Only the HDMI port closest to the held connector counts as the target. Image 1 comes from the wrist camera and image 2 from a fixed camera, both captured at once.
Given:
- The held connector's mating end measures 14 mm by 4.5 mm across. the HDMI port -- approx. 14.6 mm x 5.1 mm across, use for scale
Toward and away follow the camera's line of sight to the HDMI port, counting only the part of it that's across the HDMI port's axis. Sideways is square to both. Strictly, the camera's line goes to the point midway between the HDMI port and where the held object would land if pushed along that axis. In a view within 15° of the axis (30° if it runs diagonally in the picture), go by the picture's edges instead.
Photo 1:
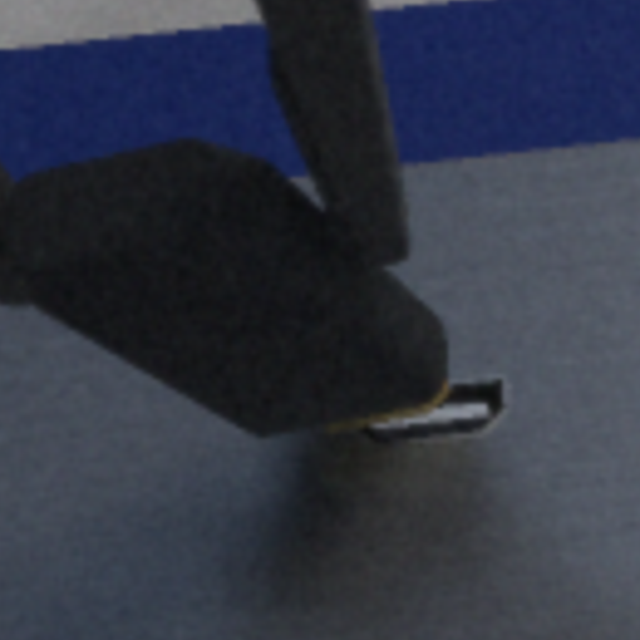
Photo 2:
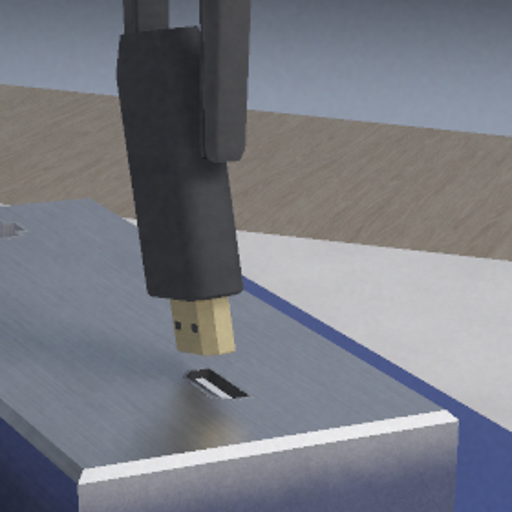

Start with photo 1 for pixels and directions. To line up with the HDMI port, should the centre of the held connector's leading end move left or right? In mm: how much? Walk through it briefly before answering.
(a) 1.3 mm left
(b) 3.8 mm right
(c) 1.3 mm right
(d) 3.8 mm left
Tip at [379, 402], HDMI port at [428, 412]
Gap along the axis ≈ 4.2 mm
Pushed straight in, it lands at [387, 417]
Its miss has a component of 39.8 px left
Scale that way ≈ 10.5 px/mm
Offset = 39.8 / 10.5 = 3.8 mm
Answer: b

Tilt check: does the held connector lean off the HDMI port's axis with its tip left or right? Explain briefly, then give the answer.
Tip at [379, 402]
30 mm back along its center line: [236, 296]
If it were straight, that would be at [316, 265]
The difference has a component of 86.3 px left
At about 12.87 px/mm, that's 86.3 / 12.87 = 6.7 mm
Its top leans asin(6.7 / 30) = 13° that way, so its tip points right
Answer: Right
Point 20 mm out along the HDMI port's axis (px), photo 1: [395, 330]
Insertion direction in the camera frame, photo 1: [0.01, 0.40, 0.92]
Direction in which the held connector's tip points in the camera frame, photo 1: [0.22, 0.32, 0.92]
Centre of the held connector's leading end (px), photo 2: [203, 351]
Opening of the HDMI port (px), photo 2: [214, 384]
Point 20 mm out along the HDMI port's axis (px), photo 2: [215, 259]
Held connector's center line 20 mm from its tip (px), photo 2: [185, 224]
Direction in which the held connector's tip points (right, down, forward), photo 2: [0.10, 0.98, 0.18]
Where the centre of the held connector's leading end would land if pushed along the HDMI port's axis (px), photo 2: [203, 376]

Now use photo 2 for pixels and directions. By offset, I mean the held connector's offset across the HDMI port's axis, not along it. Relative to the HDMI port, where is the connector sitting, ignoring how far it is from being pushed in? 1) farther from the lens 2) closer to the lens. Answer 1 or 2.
1

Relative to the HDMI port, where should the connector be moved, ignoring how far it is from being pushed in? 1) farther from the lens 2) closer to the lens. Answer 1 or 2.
2

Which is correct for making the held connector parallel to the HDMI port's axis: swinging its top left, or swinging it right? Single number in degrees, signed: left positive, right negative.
-8

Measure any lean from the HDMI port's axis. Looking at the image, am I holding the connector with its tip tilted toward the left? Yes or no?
No
